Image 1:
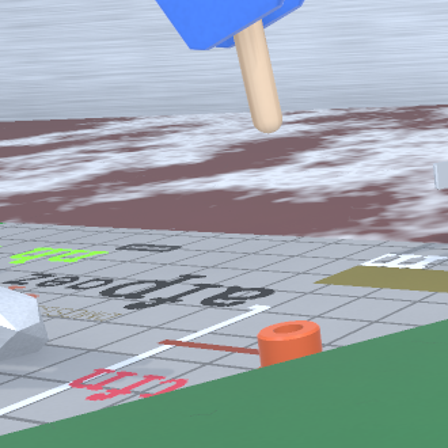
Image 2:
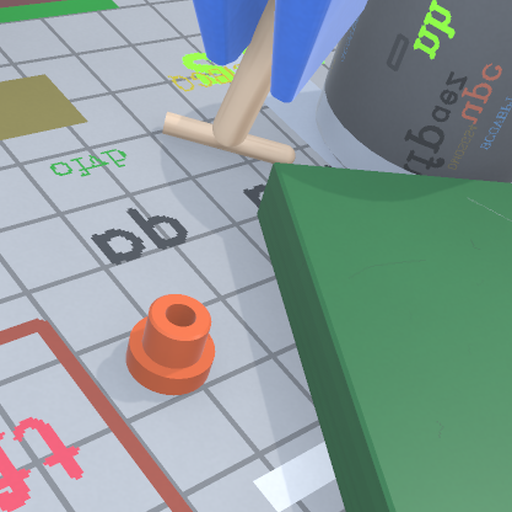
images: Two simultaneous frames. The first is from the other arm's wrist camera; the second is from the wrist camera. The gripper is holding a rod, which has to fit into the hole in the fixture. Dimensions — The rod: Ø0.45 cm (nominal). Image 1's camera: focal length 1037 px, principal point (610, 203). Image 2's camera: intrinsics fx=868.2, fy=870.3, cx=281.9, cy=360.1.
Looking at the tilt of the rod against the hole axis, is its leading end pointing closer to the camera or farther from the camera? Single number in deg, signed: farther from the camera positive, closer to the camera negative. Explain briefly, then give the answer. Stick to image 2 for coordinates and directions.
Leading end at (224, 141)
10 mm back along its center line: (253, 80)
If it were straight, that would be at (242, 71)
The difference has a component of 4.1 px closer to the camera
At about 4.39 px/mm, that's 4.1 / 4.39 = 0.9 mm
Its tail end leans asin(0.9 / 10) = 5° that way, so its leading end points farther from the camera
=> 5
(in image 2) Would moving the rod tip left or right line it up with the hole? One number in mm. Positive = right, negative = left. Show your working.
Leading end at (224, 141), hole at (180, 315)
Gap along the axis ≈ 31.6 mm
Pushed straight in, it lands at (179, 310)
Its miss has a component of 2.8 px left
Scale that way ≈ 6.59 px/mm
Offset = 2.8 / 6.59 = 0.4 mm
=> 0.4
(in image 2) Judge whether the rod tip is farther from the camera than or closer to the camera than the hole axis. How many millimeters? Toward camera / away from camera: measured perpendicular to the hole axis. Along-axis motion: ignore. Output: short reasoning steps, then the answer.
Image 2: leading end at (224, 141), hole at (180, 315)
Image 1: leading end at (270, 132), hole at (288, 328)
Let g be the gap along the axis, d the offset away from image 2's camera, and s the offset to the right in image 2
s ≈ -0.4 mm
In image 2 it looks 22.7 mm out along the axis: 0.7 g + 0.71 d = 22.7
In image 1 it looks 0.8 mm across the axis (right is positive): 1.0 d + 0.01 s = 0.8
Solving: g = 31.6 mm, d = 0.8 mm
=> farther, 0.8 mm
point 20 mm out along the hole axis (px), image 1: (273, 206)
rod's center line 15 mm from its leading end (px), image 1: (249, 37)
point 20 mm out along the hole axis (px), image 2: (207, 215)
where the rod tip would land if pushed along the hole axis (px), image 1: (293, 327)
